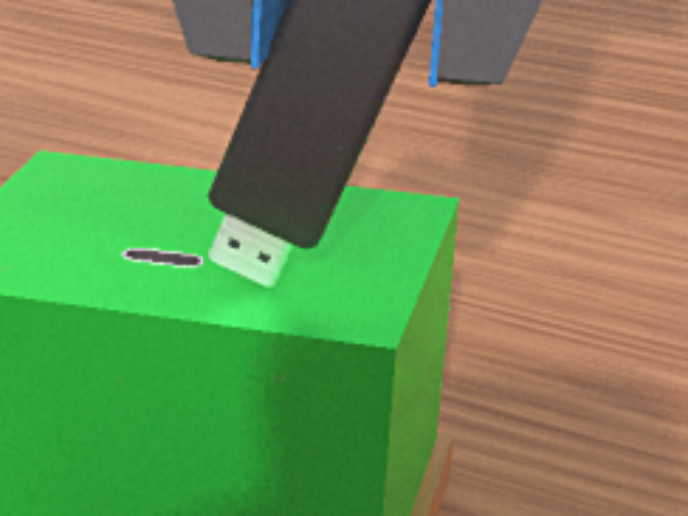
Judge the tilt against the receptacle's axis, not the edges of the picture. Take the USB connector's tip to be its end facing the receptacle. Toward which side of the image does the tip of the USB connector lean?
Left
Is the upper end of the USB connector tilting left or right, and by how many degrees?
Right, 19 degrees
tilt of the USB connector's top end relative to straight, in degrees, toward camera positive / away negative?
+6°
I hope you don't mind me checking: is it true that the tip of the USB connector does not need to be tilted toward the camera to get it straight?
No
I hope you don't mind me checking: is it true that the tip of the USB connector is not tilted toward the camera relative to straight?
Yes
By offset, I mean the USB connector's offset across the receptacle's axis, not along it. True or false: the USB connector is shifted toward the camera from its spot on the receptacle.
True
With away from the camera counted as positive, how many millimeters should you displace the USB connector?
6.7 mm
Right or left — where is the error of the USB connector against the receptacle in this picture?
Right
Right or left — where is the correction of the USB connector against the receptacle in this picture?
Left
